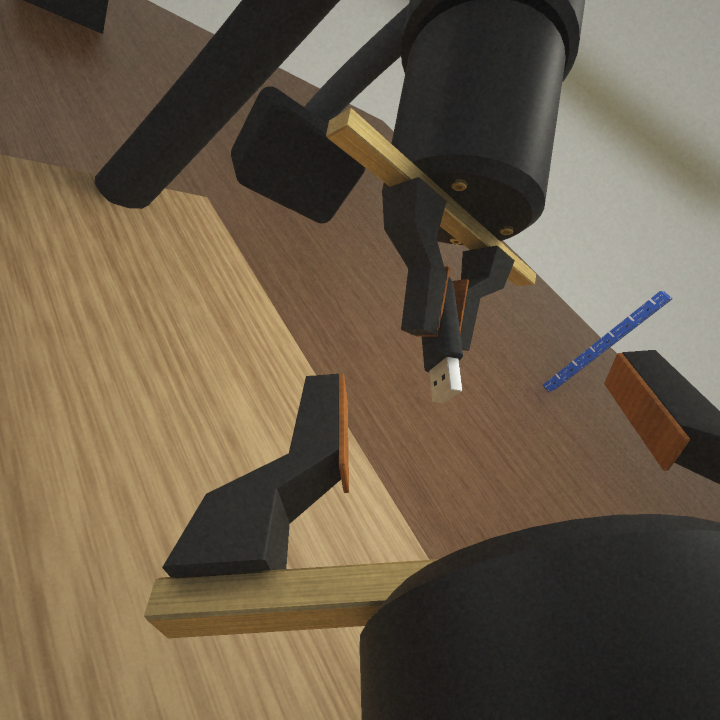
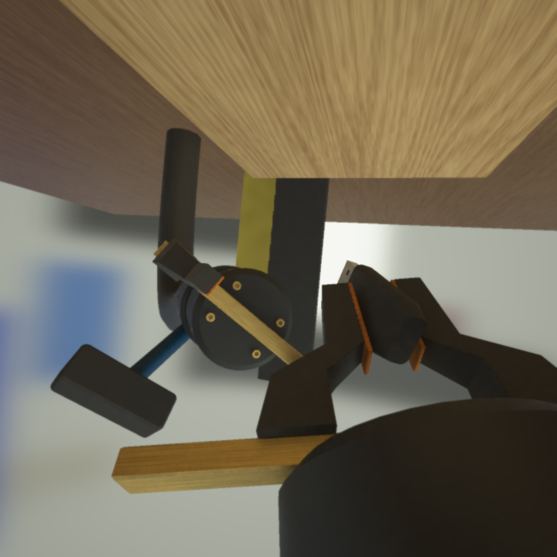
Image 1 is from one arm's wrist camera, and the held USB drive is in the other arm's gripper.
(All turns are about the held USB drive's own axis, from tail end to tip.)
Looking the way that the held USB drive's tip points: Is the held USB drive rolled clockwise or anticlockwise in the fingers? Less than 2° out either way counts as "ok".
clockwise

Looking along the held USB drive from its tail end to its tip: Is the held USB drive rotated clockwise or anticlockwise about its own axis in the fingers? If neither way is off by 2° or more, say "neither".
clockwise

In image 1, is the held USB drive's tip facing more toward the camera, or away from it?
toward

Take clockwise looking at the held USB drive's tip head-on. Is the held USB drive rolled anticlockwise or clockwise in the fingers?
anticlockwise
